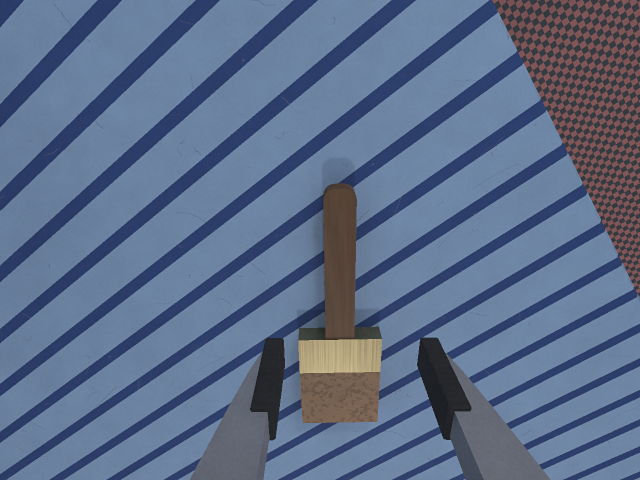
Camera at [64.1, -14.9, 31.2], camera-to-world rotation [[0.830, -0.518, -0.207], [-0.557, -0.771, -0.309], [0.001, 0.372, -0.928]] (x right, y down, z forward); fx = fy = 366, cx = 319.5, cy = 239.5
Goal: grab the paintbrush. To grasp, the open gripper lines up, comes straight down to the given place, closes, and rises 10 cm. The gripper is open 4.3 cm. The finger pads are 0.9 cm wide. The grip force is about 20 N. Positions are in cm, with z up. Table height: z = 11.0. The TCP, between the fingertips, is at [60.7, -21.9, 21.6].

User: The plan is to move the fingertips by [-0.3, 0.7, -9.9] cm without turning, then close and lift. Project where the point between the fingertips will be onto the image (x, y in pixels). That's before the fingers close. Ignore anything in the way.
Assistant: [326, 231]

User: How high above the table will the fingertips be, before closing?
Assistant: 0.7 cm

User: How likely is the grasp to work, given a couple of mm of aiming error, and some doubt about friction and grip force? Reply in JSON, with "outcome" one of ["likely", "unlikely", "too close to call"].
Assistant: {"outcome": "likely"}

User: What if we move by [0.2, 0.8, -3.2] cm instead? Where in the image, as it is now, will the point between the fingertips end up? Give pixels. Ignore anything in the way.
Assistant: [337, 282]

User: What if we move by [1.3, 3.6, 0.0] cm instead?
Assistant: [322, 245]

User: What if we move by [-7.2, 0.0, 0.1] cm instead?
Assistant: [181, 444]

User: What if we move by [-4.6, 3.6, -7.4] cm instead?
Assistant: [224, 248]

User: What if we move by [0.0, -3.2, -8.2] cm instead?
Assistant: [369, 294]

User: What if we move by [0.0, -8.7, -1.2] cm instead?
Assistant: [457, 472]

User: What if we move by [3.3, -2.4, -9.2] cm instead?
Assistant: [411, 246]
